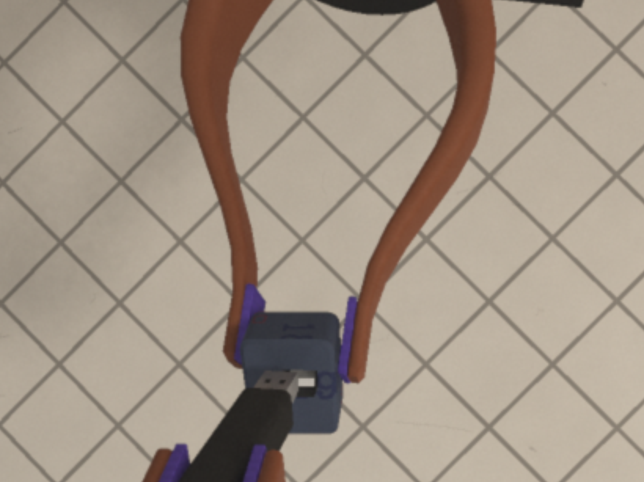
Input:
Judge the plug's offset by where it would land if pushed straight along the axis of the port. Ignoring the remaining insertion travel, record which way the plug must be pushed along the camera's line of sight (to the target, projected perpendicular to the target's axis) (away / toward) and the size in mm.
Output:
Away, 1.4 mm
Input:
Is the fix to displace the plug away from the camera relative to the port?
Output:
Yes
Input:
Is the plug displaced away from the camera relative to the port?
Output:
No
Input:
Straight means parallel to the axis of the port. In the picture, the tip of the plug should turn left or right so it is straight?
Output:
left
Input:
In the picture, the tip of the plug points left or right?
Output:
right
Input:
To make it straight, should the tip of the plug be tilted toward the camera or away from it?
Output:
The tip should be tilted 2.6° toward the camera.
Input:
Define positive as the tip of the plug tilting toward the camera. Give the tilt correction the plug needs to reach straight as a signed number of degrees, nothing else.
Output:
2.6
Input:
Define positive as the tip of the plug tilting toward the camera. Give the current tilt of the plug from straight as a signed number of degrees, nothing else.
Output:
-2.6
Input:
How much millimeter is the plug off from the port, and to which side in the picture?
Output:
4.2 mm to the left
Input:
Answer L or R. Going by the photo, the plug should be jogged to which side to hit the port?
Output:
R
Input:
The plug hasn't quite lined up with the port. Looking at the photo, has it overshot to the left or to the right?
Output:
It has overshot to the left.
